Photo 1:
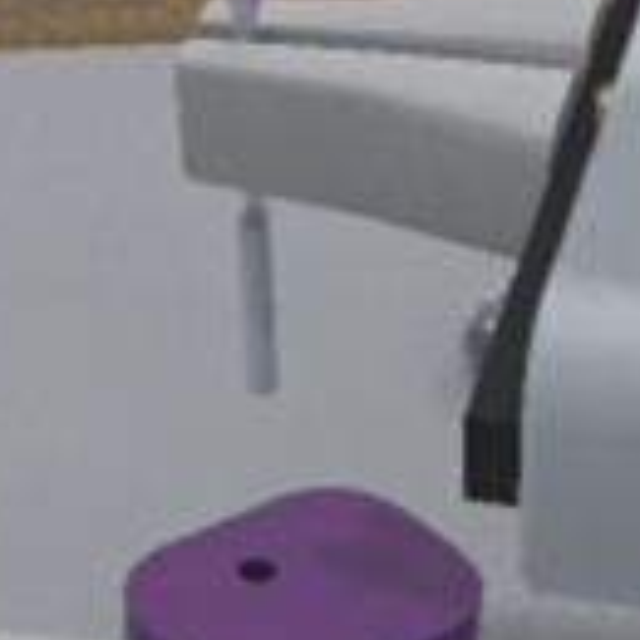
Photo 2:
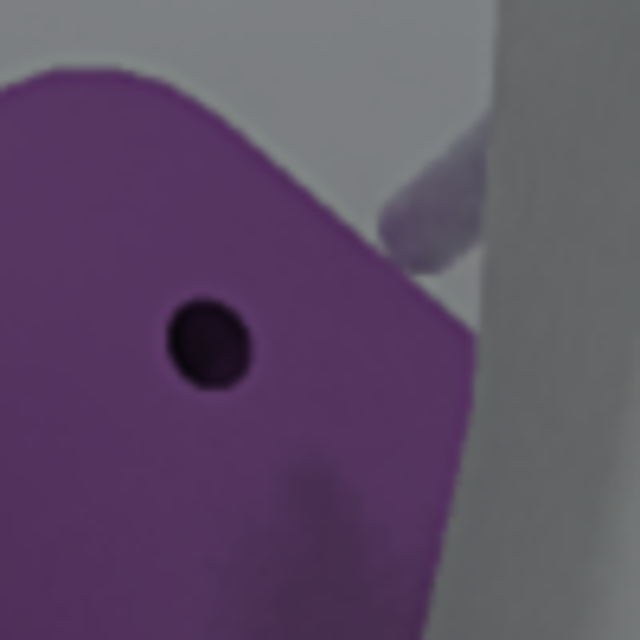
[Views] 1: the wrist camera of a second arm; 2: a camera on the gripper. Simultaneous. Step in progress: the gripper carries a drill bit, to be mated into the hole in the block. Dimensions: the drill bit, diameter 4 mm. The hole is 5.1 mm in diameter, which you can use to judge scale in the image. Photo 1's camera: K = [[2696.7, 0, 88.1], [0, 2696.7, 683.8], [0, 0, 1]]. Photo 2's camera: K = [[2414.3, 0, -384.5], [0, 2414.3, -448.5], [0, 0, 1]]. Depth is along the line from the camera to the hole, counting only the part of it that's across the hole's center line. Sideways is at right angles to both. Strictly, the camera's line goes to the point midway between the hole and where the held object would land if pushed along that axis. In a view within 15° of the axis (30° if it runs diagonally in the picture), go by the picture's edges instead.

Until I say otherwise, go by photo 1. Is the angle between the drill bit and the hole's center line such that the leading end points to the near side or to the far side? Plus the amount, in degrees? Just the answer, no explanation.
3° to the far side

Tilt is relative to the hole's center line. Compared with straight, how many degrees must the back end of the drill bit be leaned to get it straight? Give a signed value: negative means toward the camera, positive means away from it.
+3°

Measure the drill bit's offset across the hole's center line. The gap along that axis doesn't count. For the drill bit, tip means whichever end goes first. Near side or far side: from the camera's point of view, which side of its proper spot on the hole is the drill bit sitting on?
Far side

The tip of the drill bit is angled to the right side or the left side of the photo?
It is angled to the right side.

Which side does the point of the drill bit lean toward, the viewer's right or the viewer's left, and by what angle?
The viewer's right, 4°

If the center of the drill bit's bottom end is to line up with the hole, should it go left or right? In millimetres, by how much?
0.4 mm right
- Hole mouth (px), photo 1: (257, 570)
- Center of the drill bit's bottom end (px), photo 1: (262, 388)
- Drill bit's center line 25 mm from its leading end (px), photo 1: (253, 211)
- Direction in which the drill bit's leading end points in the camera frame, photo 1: [0.08, 0.74, 0.67]
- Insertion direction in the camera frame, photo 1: [0.00, 0.78, 0.63]
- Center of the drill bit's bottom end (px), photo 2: (416, 235)
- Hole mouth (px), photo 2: (209, 344)
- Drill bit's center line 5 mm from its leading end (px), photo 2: (452, 205)
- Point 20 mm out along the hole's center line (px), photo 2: (345, 275)
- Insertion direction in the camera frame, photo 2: [-0.12, 0.46, 0.88]
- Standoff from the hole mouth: 26.6 mm
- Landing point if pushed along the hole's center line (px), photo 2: (224, 334)
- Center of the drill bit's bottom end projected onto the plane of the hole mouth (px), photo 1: (254, 565)
